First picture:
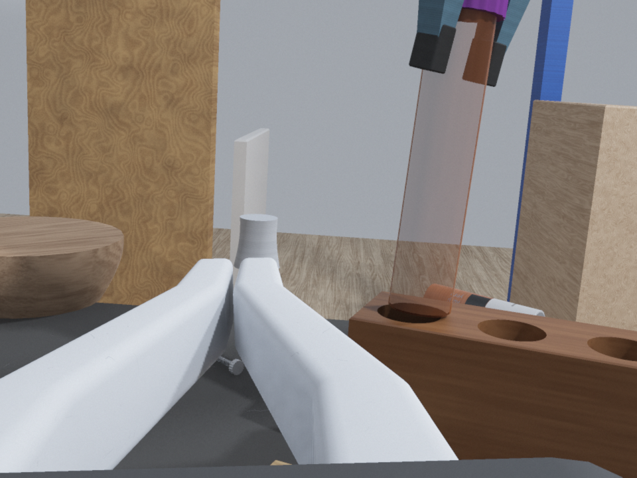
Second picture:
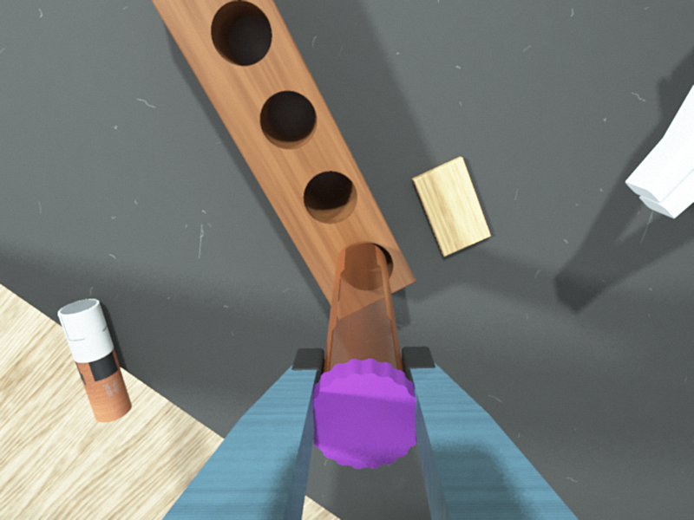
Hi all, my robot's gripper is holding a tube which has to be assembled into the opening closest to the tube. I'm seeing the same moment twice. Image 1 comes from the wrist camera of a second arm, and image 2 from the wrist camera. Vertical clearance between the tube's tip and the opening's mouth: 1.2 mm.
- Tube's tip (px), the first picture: (418,309)
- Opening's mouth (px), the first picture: (409,313)
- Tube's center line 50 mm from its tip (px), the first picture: (438,177)
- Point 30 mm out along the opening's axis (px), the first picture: (416,234)
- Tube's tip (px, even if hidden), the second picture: (361,264)
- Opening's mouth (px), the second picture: (367,267)
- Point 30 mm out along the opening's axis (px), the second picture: (376,292)
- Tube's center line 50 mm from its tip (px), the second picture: (362,311)
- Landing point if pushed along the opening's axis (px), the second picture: (360,263)
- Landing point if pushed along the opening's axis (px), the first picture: (418,312)
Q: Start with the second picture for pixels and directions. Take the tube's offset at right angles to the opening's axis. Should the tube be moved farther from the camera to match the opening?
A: Yes
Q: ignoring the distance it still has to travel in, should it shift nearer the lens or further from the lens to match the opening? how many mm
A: further from the lens, 2.6 mm
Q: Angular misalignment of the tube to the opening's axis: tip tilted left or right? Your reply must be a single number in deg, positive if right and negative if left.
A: 5
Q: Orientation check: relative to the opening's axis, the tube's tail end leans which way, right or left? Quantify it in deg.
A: Left, 5 deg
